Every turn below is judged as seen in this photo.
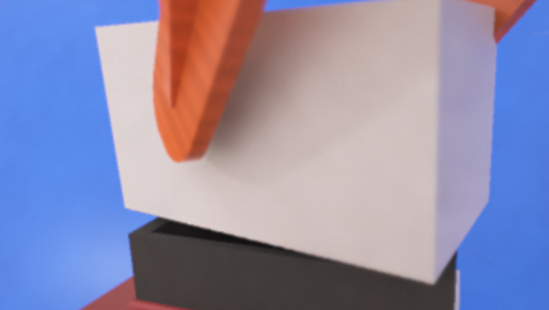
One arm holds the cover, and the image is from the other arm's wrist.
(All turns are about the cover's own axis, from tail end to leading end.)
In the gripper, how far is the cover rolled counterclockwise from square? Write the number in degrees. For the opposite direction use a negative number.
22
